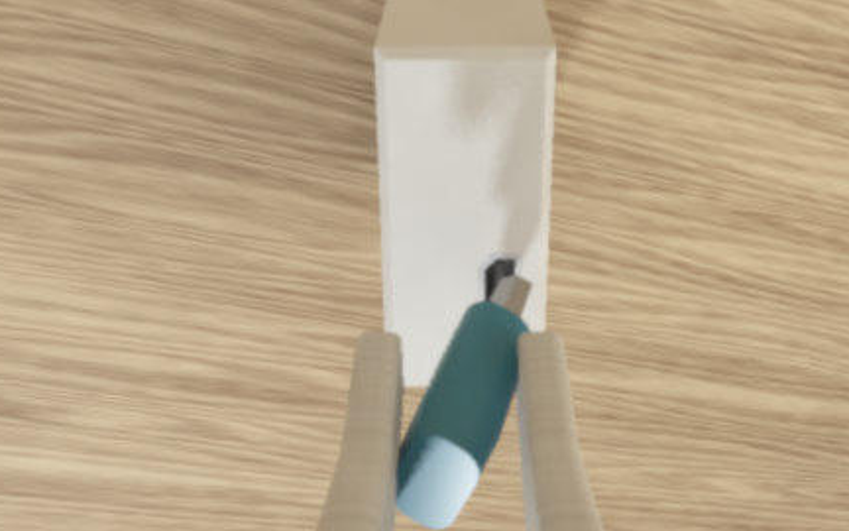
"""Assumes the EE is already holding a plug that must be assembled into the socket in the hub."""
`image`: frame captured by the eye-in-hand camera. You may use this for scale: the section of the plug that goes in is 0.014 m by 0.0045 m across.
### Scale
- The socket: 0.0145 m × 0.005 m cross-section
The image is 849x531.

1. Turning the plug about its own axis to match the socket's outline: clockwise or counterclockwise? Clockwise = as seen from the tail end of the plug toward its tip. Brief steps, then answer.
Across its tip, its midline runs from x=489, y=299 to x=515, y=314
Matched to the socket, that would run from x=488, y=304 to x=516, y=310
So it's rolled about 22° clockwise
Answer: Counterclockwise
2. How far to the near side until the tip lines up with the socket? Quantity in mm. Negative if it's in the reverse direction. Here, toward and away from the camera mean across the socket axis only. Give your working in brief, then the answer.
Tip at x=502, y=307, socket at x=499, y=295
Gap along the axis ≈ 8.0 mm
Pushed straight in, it lands at x=499, y=274
Its miss has a component of 21.5 px to the near side
Scale that way ≈ 5.12 px/mm
Offset = 21.5 / 5.12 = 4.2 mm
Answer: -4.2
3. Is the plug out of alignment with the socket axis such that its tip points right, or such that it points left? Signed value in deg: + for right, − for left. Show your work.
Tip at x=502, y=307
30 mm back along its center line: x=437, y=468
If it were straight, that would be at x=514, y=477
The difference has a component of 76.6 px left
At about 8.38 px/mm, that's 76.6 / 8.38 = 9.1 mm
Its tail end leans asin(9.1 / 30) = 18° that way, so its tip points right
Answer: 18
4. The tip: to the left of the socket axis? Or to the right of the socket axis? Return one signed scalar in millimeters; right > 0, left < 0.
0.3
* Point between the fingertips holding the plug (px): x=459, y=362
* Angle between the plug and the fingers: 19°
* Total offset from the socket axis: 4.2 mm
